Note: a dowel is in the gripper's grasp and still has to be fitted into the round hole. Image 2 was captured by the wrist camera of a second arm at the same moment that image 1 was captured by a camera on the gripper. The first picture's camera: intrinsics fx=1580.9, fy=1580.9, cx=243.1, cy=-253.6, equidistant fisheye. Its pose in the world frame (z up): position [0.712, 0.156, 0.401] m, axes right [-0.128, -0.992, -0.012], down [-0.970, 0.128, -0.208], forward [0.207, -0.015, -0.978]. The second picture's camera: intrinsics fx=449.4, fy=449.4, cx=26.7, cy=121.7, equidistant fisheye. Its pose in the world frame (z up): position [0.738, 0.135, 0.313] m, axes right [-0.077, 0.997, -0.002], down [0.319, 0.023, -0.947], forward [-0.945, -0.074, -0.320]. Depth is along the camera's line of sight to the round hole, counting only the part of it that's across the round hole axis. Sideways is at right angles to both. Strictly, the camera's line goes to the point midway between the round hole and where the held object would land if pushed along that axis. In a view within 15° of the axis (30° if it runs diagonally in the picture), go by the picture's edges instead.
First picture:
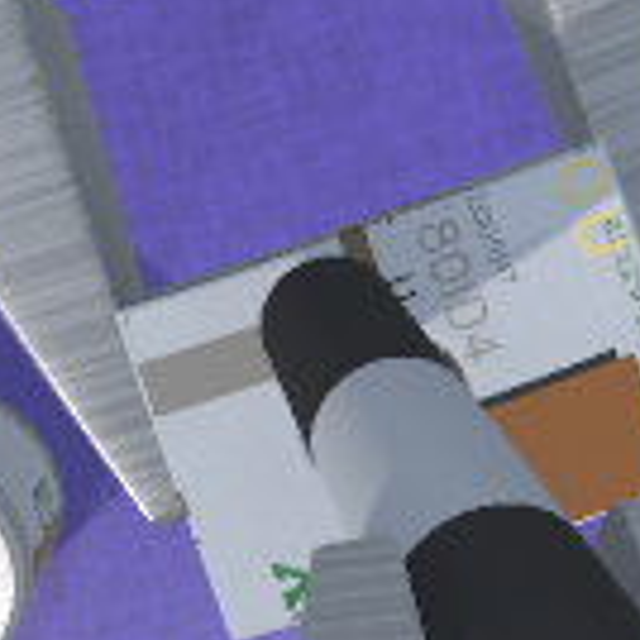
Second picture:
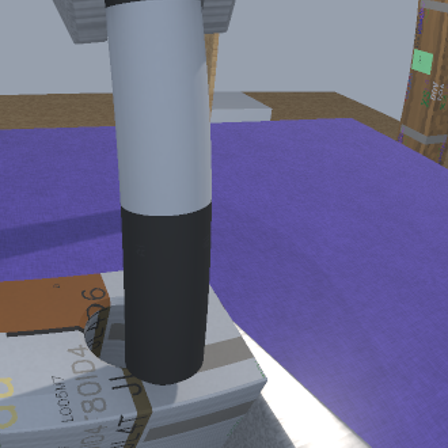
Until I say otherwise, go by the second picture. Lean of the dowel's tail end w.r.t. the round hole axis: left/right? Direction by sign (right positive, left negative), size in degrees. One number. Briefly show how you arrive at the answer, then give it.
Tip at (163, 367)
50 mm back along its center line: (157, 49)
If it were straight, that would be at (248, 64)
The difference has a component of 94.2 px left
At about 8.31 px/mm, that's 94.2 / 8.31 = 11.3 mm
Its tail end leans asin(11.3 / 50) = 13° that way, so its tip points right
Answer: -13
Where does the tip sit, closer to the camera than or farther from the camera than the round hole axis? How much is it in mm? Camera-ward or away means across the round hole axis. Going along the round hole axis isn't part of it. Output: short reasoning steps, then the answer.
Tip at (163, 367), round hole at (127, 330)
Gap along the axis ≈ 2.3 mm
Pushed straight in, it lands at (160, 375)
Its miss has a component of 35.0 px closer to the camera
Scale that way ≈ 4.35 px/mm
Offset = 35.0 / 4.35 = 8.0 mm
Answer: 8.0 mm closer
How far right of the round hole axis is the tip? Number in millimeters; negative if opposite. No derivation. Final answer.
8.1
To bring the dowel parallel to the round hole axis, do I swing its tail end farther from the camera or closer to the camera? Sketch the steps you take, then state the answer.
If it were straight, the dowel would be seen about 38° from end-on
It's seen about 50° from end-on
Its tail end leans 50 - 38 = 12° farther from the camera, so its tip points closer to the camera
Answer: Closer
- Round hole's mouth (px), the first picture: (392, 413)
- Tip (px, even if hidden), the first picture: (325, 315)
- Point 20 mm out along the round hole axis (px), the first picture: (401, 446)
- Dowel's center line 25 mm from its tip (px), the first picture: (383, 414)
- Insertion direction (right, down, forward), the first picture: [0.05, 0.28, 0.96]
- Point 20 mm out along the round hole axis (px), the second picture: (147, 247)
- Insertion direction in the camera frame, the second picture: [-0.02, 0.92, 0.40]
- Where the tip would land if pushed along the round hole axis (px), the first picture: (325, 313)
